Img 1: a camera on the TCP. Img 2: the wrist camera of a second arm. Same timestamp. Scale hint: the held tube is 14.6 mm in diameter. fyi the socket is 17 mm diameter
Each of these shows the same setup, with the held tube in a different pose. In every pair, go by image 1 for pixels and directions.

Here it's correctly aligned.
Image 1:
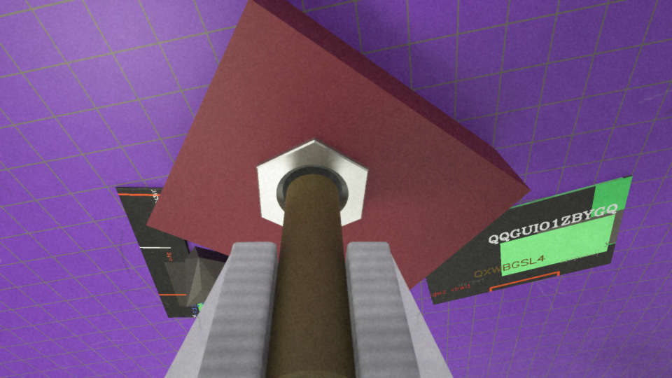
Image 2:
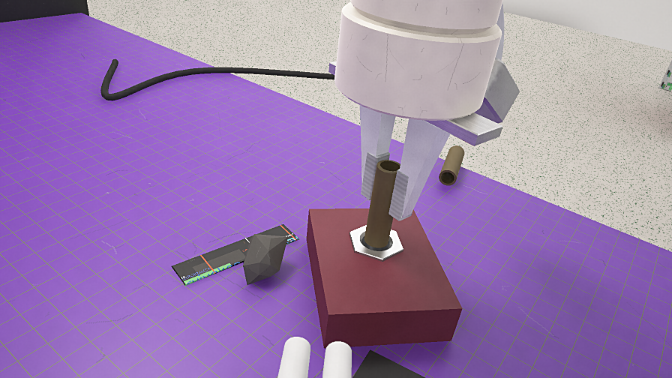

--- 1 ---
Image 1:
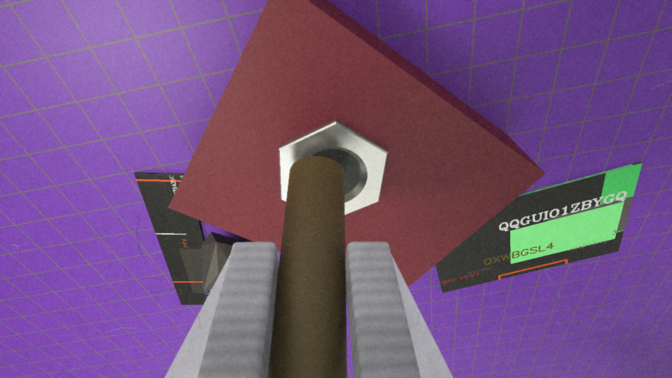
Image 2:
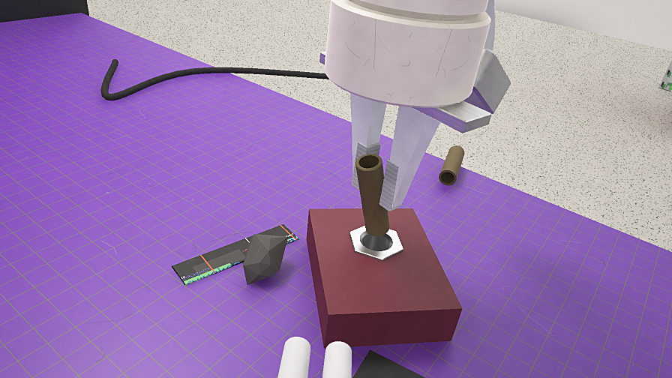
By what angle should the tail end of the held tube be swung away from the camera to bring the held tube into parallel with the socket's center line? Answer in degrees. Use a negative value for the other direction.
-17
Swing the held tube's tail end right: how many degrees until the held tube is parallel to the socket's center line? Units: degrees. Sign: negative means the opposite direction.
3
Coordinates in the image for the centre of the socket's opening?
[332, 177]
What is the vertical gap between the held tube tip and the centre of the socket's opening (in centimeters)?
0.49

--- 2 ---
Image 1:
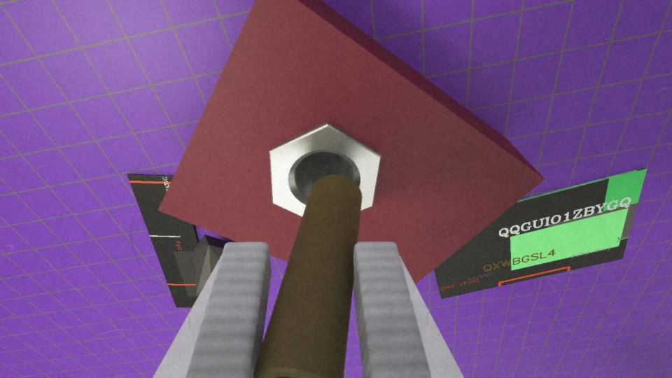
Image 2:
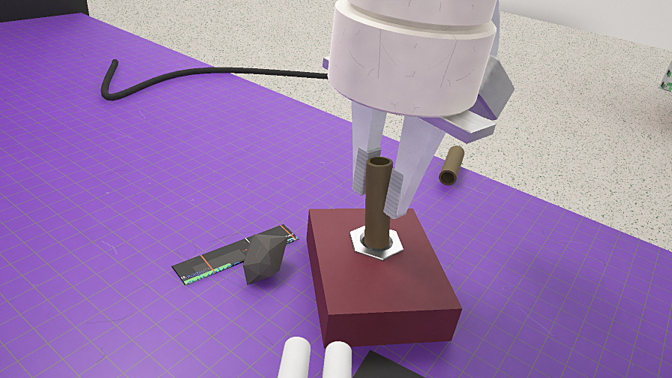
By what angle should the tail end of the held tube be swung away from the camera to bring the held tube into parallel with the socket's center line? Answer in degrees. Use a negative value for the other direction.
0
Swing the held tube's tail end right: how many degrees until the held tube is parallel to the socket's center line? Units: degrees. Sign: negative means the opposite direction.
9
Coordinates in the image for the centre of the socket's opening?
[324, 181]
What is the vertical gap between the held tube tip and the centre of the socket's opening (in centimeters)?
0.24
